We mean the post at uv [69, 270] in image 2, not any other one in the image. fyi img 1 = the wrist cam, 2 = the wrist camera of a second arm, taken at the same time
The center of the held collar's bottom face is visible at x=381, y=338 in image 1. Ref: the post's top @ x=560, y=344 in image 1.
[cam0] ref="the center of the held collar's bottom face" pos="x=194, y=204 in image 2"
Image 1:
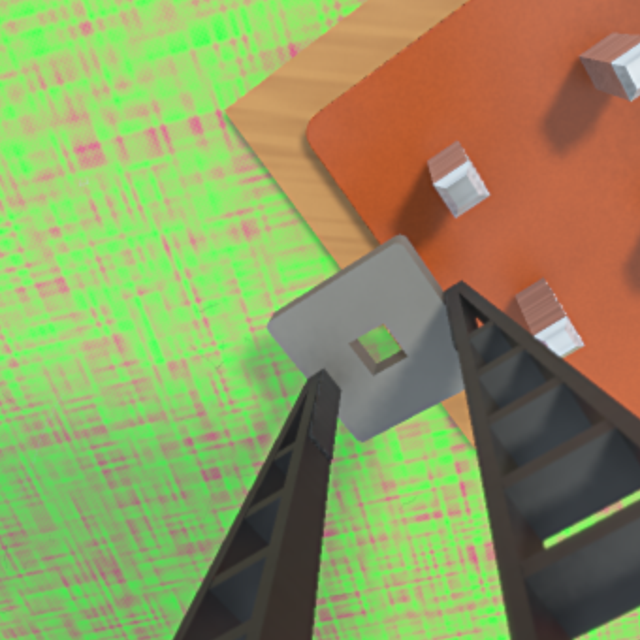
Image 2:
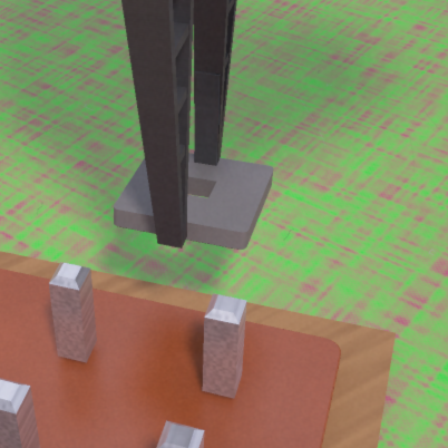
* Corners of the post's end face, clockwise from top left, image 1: x=545, y=341, x=564, y=329, x=575, y=346, x=556, y=358
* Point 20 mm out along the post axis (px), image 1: x=585, y=391
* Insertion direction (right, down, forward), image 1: [-0.01, -0.43, 0.90]
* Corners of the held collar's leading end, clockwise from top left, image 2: x=151, y=163, x=272, y=183, x=245, y=251, x=111, y=226
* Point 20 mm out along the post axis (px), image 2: x=61, y=199
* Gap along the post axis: 2.2 mm
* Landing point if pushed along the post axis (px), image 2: x=194, y=211
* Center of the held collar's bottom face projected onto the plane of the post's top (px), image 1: x=381, y=333
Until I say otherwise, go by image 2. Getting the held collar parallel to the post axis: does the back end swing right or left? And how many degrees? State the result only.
Left, 3°
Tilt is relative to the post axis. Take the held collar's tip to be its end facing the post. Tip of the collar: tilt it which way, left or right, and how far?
3° to the right
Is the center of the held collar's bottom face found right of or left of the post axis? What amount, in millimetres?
Right, 28.2 mm
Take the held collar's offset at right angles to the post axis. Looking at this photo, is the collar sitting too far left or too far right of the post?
It's sitting too far right.
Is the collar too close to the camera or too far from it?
Too far
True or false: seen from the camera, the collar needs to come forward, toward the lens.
True
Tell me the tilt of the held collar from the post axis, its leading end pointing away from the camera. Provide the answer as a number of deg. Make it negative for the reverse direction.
-8
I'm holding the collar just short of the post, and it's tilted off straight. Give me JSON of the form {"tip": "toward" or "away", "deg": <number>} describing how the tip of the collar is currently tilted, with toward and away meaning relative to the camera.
{"tip": "toward", "deg": 8}
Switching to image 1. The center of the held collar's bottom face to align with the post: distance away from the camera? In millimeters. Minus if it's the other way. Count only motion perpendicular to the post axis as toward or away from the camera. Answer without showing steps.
+10.9
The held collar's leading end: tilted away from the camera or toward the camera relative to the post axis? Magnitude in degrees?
Toward, 3°
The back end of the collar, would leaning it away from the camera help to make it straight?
No
